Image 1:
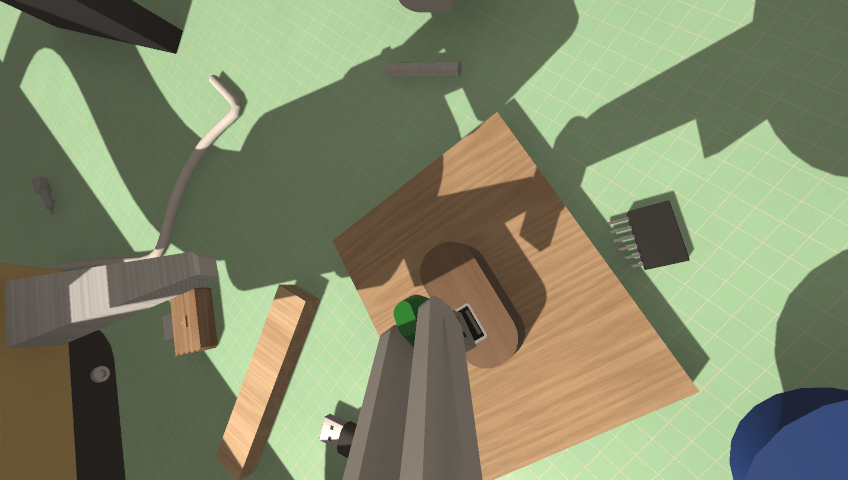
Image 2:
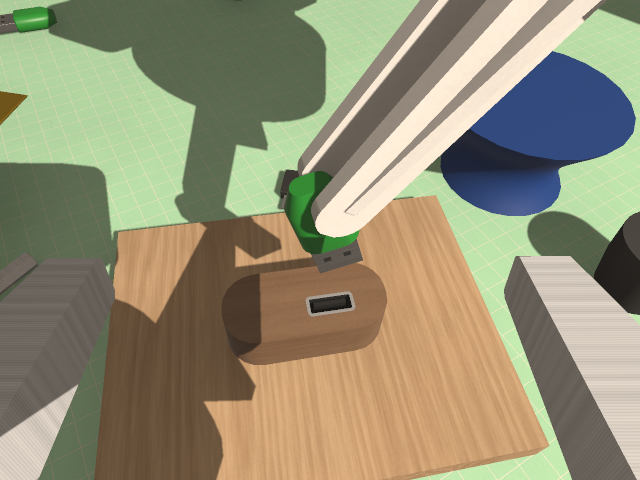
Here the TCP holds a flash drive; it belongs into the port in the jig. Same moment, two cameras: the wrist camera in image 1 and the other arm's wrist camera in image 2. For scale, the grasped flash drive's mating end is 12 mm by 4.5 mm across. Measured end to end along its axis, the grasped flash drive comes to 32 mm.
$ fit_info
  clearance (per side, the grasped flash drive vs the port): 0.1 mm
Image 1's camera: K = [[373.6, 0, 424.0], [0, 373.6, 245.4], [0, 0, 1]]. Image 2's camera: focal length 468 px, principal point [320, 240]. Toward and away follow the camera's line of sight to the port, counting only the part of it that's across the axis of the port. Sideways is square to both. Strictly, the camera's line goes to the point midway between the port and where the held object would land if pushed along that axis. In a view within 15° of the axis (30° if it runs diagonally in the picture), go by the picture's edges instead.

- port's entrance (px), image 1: [470, 323]
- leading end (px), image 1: [463, 332]
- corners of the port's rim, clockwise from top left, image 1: [457, 311], [467, 305], [484, 335], [473, 341]
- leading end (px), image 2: [339, 260]
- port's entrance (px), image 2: [330, 303]
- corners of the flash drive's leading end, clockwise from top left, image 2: [317, 260], [359, 247], [363, 260], [320, 274]
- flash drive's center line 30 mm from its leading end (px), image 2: [312, 190]
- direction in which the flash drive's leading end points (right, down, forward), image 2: [0.24, 0.54, 0.81]
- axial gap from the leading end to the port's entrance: 18.2 mm
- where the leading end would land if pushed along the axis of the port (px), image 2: [335, 295]
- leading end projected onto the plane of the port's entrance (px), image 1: [479, 325]
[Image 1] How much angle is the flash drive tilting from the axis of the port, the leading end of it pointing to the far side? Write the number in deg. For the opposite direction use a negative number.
-3
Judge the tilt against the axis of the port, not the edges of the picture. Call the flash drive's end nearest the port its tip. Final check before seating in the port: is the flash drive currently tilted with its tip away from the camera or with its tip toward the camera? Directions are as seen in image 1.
It is tilted with its tip 3° toward the camera.
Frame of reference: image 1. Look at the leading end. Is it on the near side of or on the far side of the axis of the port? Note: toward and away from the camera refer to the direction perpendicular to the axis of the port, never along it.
near side
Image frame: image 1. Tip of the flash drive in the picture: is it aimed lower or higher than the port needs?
lower
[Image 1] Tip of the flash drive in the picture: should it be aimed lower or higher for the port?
higher
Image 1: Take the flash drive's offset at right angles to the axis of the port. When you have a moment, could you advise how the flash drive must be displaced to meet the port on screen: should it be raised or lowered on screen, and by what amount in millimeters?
Raised, 1.8 mm
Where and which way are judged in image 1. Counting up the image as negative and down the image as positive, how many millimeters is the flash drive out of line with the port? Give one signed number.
+1.8 mm
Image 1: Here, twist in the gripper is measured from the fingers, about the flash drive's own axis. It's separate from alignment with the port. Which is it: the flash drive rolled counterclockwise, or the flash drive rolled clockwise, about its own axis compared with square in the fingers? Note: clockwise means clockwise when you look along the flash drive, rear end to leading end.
clockwise
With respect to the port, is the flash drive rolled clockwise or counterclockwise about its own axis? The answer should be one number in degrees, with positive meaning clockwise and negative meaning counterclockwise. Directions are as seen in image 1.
-1
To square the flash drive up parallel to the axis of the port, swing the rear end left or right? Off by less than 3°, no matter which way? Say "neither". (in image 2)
right
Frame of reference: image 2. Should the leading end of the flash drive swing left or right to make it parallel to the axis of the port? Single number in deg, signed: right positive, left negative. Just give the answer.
-15
